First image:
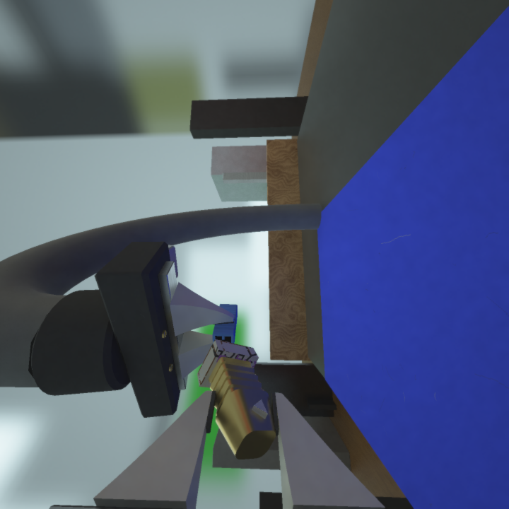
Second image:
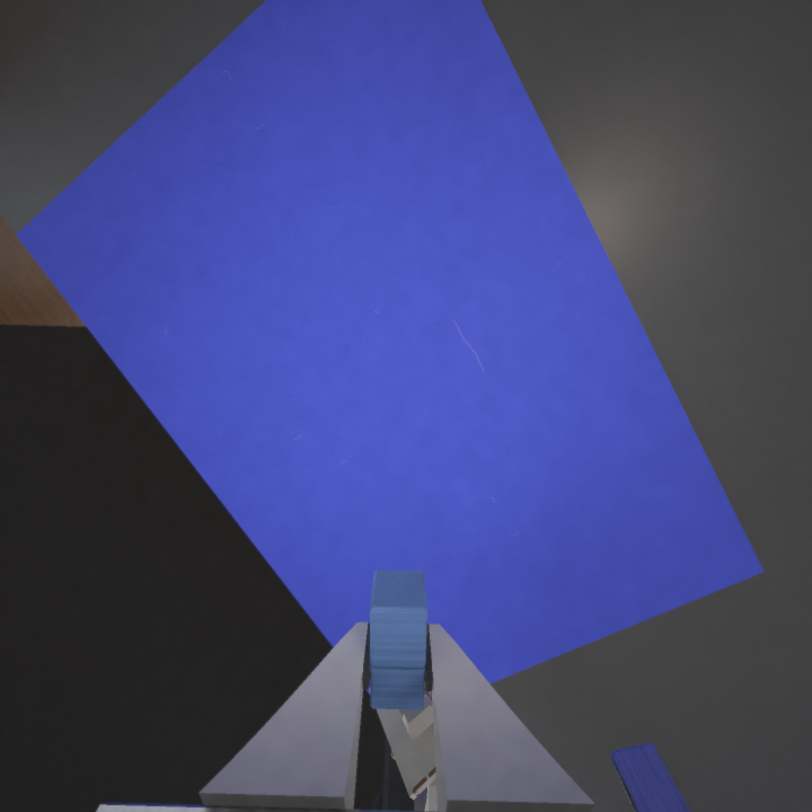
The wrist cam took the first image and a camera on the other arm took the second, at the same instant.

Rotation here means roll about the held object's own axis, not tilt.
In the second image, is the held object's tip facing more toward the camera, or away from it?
Toward
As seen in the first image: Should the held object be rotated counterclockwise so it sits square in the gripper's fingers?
Yes
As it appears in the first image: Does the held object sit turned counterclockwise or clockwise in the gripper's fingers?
Clockwise
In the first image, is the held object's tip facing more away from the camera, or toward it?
Away
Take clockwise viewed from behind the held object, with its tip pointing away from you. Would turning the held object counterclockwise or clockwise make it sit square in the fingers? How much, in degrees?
Counterclockwise, 27°
